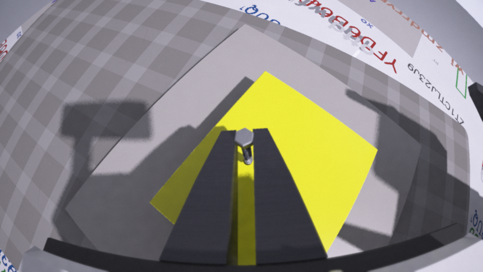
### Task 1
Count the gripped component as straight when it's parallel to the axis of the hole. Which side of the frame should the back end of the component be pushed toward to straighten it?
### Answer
Right
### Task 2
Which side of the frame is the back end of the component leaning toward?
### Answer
Left
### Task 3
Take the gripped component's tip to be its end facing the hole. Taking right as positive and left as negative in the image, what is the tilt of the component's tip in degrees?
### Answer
9°
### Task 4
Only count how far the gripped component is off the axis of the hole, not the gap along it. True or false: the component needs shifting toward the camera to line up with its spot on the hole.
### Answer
False
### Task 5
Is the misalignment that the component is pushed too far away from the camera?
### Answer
No
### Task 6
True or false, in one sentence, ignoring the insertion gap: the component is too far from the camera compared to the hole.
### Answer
False, it is not too far from the camera.
